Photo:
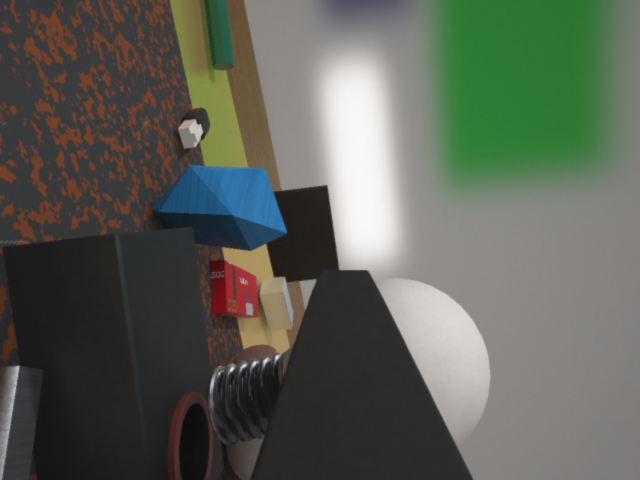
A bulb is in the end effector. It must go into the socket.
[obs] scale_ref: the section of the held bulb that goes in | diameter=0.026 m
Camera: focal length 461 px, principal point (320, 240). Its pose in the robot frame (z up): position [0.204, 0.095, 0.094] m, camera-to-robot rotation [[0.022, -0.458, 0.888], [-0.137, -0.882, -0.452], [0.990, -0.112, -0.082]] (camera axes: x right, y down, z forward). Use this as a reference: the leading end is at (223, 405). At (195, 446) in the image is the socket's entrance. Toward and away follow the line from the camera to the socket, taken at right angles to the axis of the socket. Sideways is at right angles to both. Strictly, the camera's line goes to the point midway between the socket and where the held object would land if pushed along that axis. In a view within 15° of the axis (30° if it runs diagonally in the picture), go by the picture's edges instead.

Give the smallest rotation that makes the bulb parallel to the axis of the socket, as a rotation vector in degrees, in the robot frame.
[10, 0, 0]
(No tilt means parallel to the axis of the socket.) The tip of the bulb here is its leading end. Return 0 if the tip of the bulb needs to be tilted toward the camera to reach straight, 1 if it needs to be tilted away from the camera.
0
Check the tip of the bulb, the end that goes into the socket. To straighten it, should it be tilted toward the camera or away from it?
Toward the camera
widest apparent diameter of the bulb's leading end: 73 px
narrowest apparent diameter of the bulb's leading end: 30 px
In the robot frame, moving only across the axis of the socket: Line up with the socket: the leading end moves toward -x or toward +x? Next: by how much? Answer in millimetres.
9.2 mm -x
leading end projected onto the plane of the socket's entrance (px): (196, 407)
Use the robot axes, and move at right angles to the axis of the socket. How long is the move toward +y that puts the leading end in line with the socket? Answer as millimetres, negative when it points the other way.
-7.9
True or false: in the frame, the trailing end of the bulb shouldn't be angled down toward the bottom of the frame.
False
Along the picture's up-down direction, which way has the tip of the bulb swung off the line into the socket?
Downward
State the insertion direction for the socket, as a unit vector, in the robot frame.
[0.00, 0.00, -1.00]
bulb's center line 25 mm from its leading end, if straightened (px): (296, 398)
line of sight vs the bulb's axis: 65.6°
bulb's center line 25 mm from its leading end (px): (293, 389)
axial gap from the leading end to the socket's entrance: 9.2 mm
